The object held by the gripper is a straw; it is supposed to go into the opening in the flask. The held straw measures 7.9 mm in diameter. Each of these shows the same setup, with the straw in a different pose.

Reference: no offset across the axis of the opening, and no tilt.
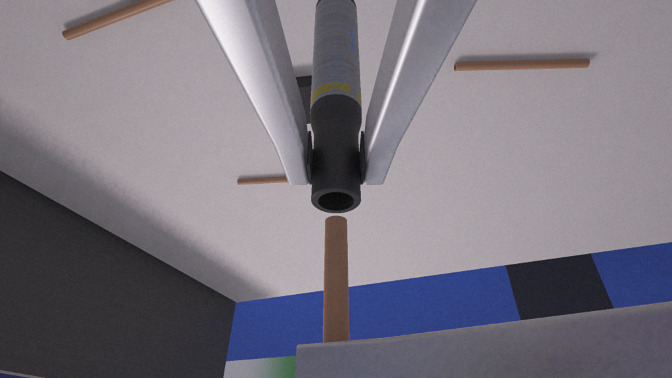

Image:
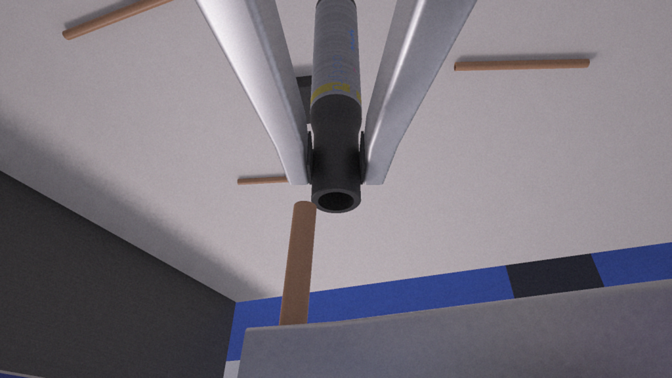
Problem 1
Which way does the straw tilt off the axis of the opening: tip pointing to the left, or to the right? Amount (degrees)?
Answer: 2° right

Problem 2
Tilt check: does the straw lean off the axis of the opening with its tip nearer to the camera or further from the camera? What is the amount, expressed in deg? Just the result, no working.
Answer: 2° further

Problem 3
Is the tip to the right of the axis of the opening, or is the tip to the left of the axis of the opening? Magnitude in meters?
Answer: 0.0108 m left
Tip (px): (305, 207)
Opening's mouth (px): (336, 201)

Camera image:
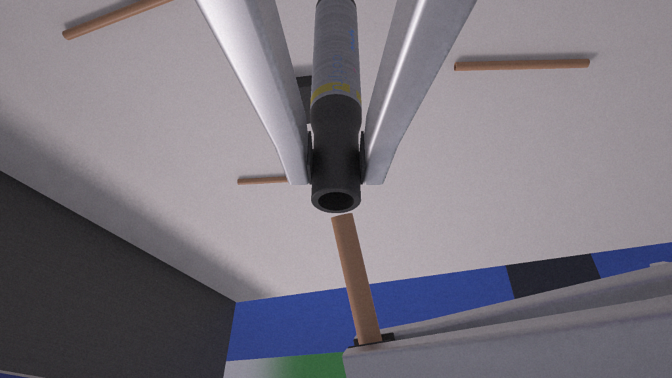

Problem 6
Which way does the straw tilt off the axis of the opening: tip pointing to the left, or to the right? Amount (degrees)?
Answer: 13° left

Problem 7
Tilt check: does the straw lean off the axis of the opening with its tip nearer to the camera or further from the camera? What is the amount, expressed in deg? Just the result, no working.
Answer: 24° nearer

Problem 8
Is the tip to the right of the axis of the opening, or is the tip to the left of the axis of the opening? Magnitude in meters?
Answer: 0.0020 m right
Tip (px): (341, 215)
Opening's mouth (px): (336, 201)

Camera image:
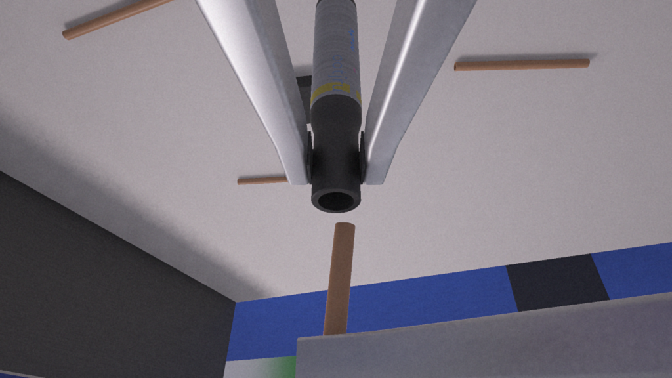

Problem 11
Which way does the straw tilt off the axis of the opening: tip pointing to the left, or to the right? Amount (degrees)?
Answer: 6° right

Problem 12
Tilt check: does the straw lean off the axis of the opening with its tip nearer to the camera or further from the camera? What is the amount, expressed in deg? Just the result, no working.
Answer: 9° nearer

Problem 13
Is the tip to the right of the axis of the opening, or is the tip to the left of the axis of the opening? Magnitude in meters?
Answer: 0.0033 m right
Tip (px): (345, 225)
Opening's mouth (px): (336, 201)

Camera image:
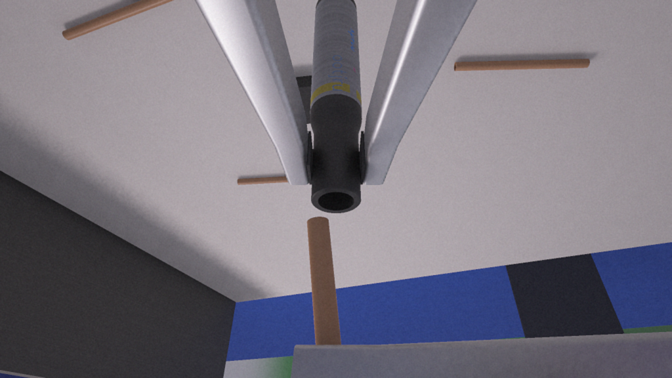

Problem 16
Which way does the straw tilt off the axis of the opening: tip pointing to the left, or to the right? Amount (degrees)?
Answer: 6° left

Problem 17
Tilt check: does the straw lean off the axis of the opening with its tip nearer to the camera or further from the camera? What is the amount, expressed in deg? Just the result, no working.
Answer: 4° nearer

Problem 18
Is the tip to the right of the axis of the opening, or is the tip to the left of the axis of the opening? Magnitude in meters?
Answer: 0.0065 m left
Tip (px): (317, 221)
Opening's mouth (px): (336, 201)

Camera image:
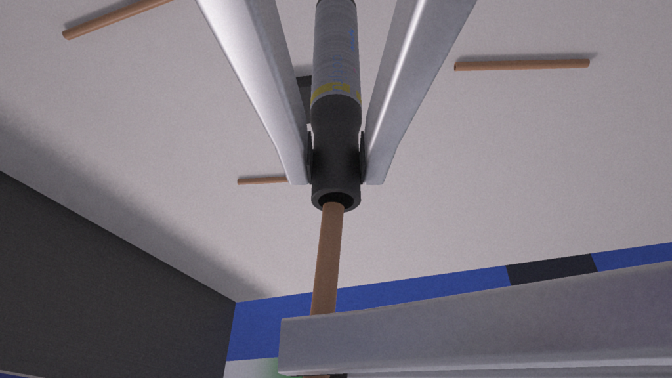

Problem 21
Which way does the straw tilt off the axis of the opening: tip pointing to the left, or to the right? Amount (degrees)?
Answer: 5° right

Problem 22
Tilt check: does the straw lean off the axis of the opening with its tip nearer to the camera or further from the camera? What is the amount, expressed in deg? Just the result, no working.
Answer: 2° nearer

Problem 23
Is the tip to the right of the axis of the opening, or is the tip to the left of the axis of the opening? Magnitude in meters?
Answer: 0.0009 m left
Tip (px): (333, 207)
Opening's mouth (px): (336, 201)

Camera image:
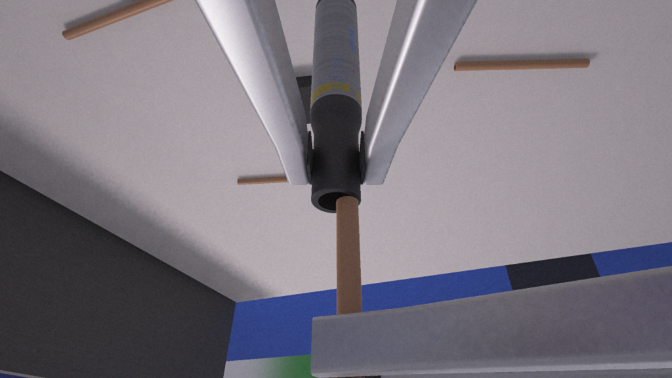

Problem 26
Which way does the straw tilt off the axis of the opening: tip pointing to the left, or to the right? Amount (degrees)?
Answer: 0°

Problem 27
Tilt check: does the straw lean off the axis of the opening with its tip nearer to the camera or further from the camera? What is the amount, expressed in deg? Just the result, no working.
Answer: 0°

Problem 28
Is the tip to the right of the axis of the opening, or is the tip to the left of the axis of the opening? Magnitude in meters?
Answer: 0.0041 m right
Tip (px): (347, 201)
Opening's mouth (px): (336, 201)
